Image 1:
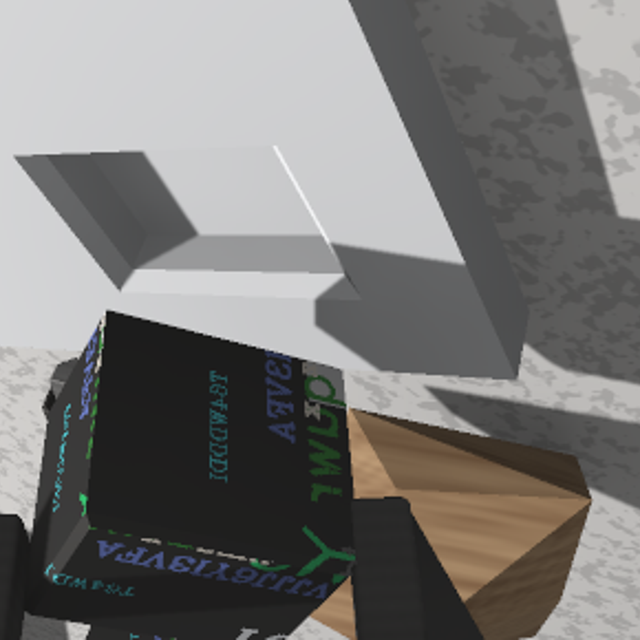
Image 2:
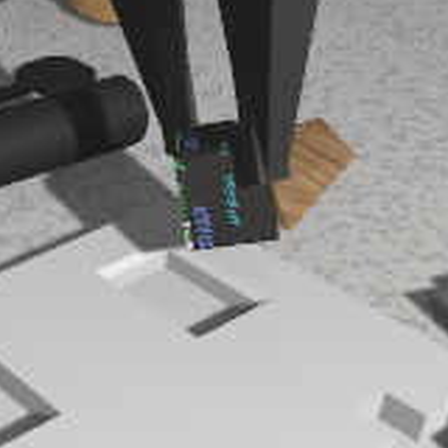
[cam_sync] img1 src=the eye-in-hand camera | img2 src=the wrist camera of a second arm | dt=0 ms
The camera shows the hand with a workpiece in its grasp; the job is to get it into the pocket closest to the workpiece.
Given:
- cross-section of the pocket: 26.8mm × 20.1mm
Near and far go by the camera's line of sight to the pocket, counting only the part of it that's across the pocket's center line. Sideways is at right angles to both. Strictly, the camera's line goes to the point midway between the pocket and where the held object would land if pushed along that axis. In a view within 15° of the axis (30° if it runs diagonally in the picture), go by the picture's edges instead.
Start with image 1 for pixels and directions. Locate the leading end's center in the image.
(193, 385)
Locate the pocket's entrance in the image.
(187, 228)
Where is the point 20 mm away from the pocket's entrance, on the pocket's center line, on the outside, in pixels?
(114, 401)
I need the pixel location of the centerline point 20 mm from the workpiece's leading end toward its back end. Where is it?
(188, 573)
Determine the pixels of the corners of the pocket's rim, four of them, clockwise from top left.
(36, 167), (265, 160), (339, 289), (125, 282)
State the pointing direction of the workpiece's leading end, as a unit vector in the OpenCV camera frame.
[-0.02, -0.66, 0.75]
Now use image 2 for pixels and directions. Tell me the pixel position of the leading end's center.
(229, 228)
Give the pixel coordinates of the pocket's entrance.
(182, 284)
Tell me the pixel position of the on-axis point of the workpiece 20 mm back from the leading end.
(217, 143)
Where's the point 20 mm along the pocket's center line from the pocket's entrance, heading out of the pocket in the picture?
(194, 210)
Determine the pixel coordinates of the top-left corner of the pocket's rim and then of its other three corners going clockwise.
(107, 272), (168, 243), (260, 297), (197, 330)
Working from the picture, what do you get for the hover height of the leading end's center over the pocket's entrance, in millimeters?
11.2 mm
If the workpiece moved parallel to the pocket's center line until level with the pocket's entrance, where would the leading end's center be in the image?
(221, 268)
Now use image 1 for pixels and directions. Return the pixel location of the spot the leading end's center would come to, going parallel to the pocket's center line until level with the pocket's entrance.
(227, 296)
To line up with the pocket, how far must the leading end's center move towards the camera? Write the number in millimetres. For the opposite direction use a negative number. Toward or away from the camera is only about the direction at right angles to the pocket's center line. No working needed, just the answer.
+10.2
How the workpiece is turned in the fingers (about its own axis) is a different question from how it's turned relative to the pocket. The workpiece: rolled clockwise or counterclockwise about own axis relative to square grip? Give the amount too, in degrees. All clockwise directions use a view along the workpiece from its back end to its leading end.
clockwise, 26.6 deg
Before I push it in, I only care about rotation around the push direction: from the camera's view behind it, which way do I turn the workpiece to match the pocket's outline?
Counterclockwise
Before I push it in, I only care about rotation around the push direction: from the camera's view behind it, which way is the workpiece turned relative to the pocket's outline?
Clockwise
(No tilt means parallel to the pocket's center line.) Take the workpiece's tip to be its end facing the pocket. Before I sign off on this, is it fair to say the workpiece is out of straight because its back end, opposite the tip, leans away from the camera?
No
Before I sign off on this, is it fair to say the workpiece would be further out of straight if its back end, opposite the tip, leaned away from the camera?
No
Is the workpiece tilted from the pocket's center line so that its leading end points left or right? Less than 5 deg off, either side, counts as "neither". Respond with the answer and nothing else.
left
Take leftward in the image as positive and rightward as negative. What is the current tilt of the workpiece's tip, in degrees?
15.8°
